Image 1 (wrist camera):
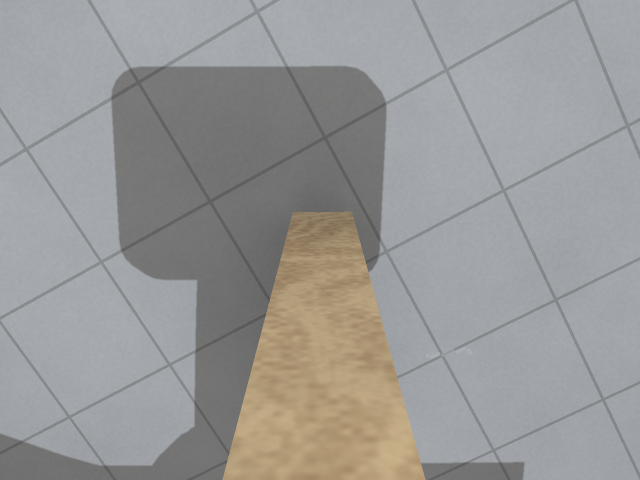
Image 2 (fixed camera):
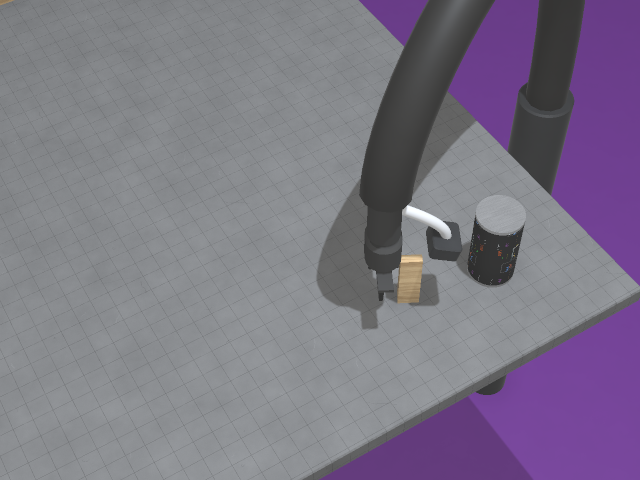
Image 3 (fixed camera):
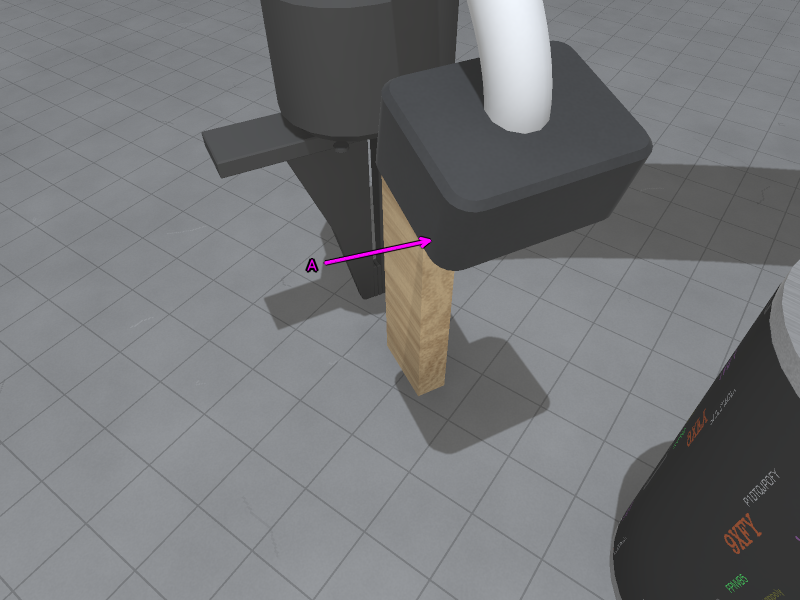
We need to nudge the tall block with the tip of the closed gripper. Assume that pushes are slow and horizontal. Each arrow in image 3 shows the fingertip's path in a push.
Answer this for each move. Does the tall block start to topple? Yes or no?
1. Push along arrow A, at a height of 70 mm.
Yes
